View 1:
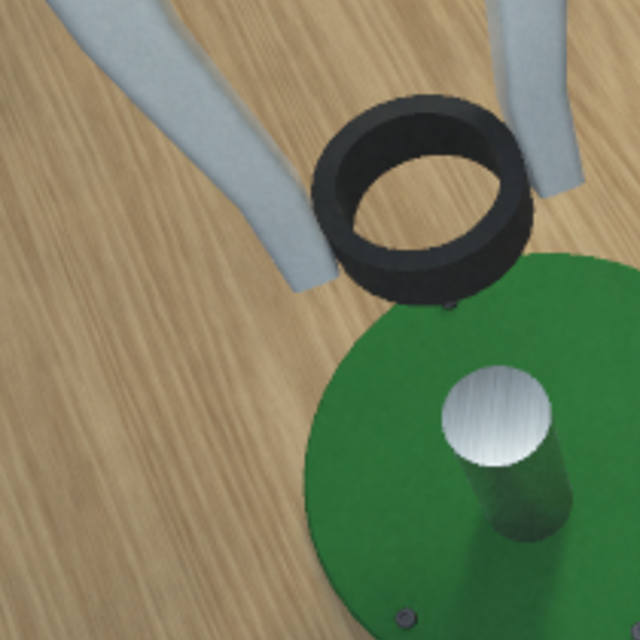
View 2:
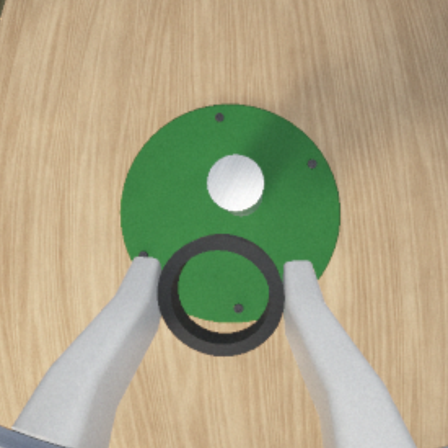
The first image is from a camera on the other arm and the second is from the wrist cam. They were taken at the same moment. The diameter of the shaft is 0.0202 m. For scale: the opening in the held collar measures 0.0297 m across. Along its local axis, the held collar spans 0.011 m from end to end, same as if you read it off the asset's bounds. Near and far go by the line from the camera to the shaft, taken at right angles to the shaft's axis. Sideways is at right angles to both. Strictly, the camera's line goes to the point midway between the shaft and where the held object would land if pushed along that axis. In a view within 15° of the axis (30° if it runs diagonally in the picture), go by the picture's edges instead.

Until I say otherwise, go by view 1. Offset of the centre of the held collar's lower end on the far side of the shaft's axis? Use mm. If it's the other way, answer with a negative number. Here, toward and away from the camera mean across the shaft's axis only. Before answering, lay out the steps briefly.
Lower end at [432, 219], shaft at [496, 415]
Gap along the axis ≈ 9.4 mm
Pushed straight on, it lands at [443, 247]
Its miss has a component of 175.6 px to the far side
Scale that way ≈ 4.69 px/mm
Offset = 175.6 / 4.69 = 37.4 mm
=> 37.4

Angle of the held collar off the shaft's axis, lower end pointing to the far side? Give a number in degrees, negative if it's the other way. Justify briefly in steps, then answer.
If it were straight, the held collar would be seen about 36° from end-on
It's seen about 40° from end-on
Its back end leans 40 - 36 = 4° to the far side, so its lower end points to the near side
=> -4
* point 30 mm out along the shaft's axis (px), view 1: [466, 337]
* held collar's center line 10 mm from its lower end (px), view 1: [419, 184]
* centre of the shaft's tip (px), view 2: [235, 182]
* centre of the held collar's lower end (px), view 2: [223, 290]
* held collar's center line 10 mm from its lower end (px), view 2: [220, 297]
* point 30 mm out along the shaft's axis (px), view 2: [228, 167]
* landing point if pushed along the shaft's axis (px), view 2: [225, 286]

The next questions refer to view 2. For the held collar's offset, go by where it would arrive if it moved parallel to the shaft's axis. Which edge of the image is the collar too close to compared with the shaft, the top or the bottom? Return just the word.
bottom

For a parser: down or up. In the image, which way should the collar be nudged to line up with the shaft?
up
